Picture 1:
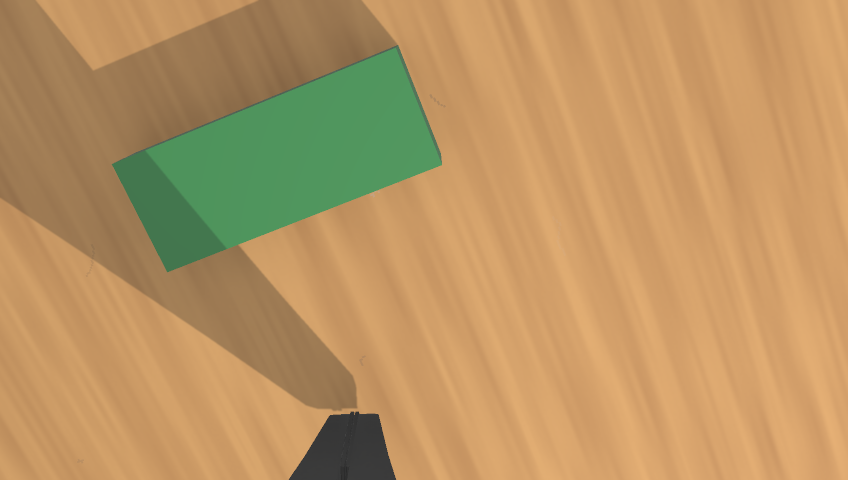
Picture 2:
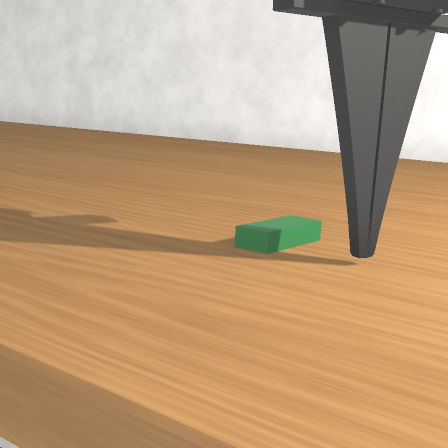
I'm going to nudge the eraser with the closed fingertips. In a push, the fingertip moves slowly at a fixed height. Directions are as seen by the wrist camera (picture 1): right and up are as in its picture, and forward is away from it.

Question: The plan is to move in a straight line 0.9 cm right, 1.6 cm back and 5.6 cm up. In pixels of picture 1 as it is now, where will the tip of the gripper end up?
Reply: (401, 117)

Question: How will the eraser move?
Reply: It slides, and turns counterclockwise by about 25° (seen from above).
